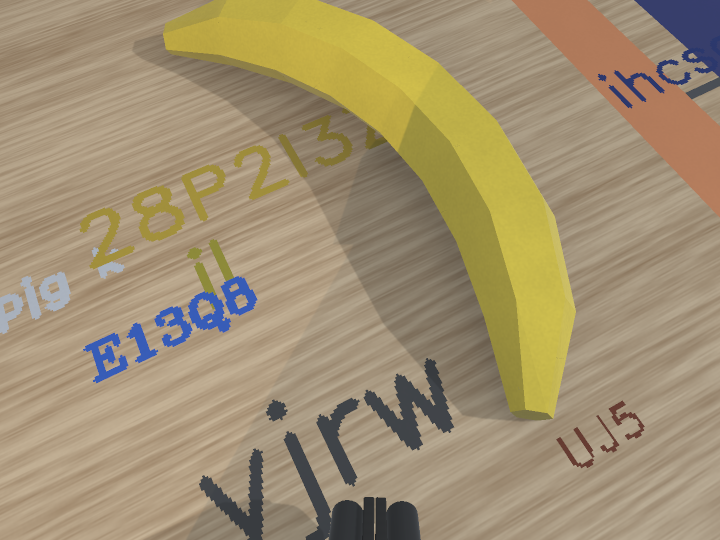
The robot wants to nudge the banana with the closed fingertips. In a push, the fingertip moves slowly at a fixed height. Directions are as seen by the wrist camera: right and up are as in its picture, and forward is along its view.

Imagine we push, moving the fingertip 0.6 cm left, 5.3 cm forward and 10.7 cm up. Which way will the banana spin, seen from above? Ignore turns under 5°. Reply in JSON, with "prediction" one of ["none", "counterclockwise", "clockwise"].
{"prediction": "clockwise"}

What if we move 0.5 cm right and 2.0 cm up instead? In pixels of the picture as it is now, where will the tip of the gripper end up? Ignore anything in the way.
[399, 412]
